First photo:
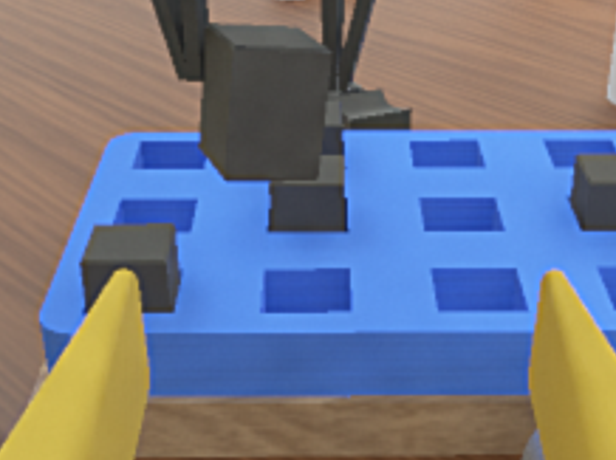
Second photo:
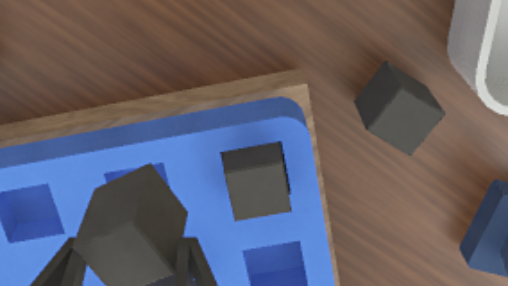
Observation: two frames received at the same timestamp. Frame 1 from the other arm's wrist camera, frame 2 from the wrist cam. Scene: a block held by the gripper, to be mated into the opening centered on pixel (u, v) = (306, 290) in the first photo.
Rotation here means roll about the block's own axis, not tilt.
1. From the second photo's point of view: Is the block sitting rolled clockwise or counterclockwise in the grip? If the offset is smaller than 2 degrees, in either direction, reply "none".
Counterclockwise
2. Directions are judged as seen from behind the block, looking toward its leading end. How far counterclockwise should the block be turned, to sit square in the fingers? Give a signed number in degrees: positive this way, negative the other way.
-31
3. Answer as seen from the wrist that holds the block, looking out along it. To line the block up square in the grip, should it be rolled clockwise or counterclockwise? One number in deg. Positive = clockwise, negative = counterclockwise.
31
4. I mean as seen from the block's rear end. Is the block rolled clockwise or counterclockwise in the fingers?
Counterclockwise
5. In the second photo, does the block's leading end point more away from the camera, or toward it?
Away
